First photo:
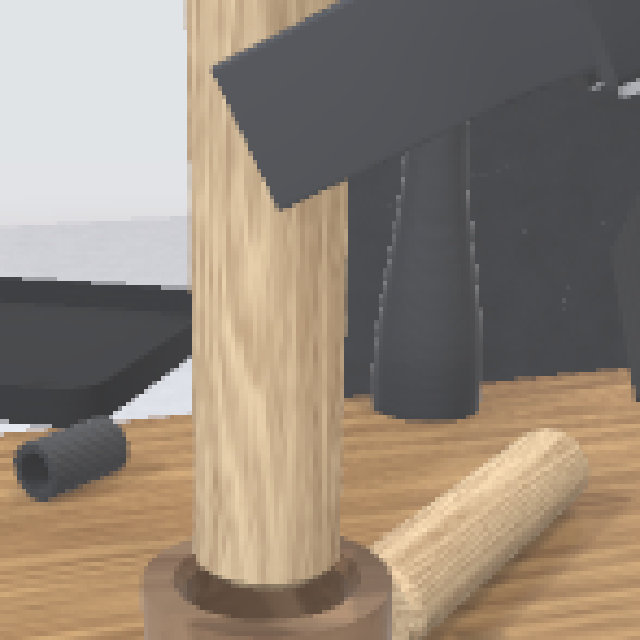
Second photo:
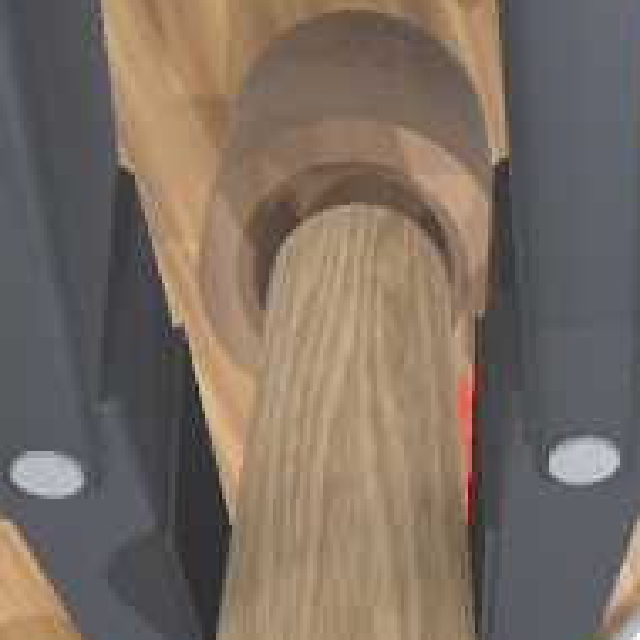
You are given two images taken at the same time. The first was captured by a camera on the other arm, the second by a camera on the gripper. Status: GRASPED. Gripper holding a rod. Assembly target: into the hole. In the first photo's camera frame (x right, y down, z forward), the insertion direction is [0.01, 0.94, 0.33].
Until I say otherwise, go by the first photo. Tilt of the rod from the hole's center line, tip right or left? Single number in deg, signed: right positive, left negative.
-1
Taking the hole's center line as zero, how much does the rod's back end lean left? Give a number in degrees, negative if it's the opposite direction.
-1
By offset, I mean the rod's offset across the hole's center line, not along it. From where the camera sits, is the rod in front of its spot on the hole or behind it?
in front
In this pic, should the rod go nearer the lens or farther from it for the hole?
Farther
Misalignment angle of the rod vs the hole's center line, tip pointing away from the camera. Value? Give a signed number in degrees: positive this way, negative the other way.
0
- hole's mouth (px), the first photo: (266, 576)
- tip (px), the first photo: (266, 563)
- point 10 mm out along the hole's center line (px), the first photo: (266, 519)
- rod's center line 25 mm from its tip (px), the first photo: (267, 417)
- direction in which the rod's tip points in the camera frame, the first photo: [0.00, 0.94, 0.33]
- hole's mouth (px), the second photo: (352, 278)
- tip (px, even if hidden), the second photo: (359, 287)
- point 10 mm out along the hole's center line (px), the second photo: (351, 311)
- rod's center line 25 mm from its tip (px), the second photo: (356, 375)
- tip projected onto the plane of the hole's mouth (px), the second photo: (359, 278)
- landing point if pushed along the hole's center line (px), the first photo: (266, 578)
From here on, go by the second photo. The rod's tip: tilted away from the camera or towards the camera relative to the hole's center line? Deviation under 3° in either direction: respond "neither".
neither
